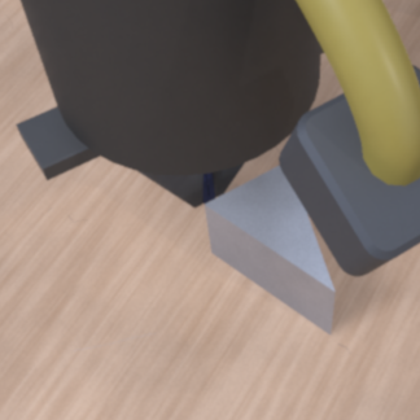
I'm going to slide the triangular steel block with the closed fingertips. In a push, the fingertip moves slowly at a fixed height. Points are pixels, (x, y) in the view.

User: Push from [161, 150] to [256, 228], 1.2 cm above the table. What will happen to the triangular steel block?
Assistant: It slides along with almost no turn.
